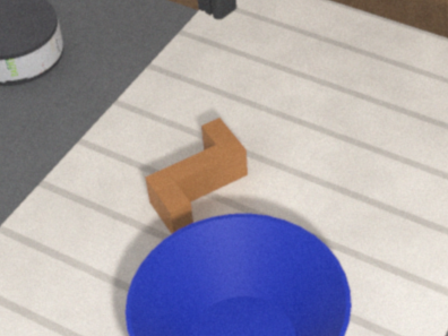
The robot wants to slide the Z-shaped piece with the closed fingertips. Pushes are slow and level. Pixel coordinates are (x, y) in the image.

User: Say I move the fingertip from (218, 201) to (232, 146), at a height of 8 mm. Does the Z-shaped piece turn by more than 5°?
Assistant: Yes.
